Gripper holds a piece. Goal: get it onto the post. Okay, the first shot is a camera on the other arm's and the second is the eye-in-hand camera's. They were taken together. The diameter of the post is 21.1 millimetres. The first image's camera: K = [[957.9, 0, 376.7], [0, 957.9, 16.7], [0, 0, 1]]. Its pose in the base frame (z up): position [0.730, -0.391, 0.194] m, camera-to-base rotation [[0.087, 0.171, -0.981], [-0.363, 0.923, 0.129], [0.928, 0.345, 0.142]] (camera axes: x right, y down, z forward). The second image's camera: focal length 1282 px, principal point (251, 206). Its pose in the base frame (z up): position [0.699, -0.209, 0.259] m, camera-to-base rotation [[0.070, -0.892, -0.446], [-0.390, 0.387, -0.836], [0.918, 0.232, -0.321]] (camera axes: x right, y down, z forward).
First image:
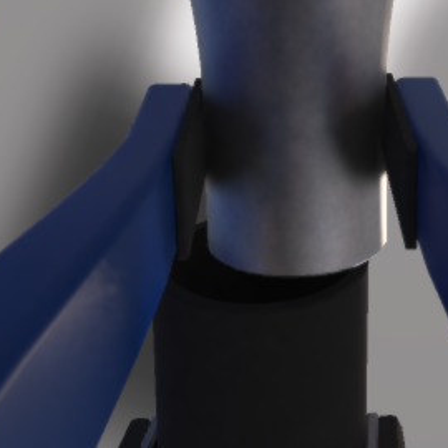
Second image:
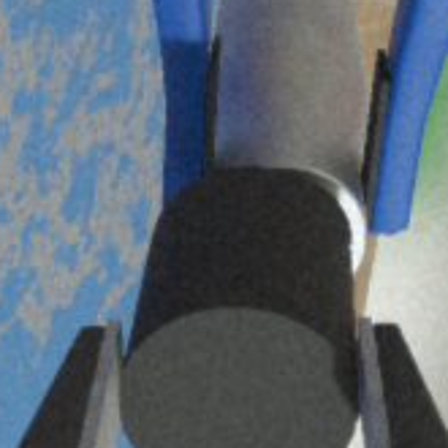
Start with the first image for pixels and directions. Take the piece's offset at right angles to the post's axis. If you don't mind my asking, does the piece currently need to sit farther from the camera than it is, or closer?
closer
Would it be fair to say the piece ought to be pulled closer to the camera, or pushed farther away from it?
pulled
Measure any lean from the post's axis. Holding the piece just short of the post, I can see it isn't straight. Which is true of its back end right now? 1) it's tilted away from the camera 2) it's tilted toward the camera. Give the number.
1
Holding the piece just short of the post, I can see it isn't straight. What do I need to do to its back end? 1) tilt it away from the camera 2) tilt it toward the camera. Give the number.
2
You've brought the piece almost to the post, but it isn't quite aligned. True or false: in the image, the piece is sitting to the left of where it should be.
True
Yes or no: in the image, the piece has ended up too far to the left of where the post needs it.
Yes
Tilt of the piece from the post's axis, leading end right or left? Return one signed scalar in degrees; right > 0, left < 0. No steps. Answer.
+1
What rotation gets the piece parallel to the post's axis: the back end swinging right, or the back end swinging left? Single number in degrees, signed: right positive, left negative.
+1
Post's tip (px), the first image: (297, 240)
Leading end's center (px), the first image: (261, 255)
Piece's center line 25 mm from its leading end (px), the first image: (263, 437)
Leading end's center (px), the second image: (251, 254)
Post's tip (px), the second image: (286, 238)
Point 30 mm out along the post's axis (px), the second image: (286, 367)
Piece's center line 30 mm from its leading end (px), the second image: (238, 399)
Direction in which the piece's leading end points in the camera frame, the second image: [0.04, -0.49, 0.87]
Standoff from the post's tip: 2 mm
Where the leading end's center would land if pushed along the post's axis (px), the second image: (251, 245)
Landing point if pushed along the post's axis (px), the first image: (260, 237)
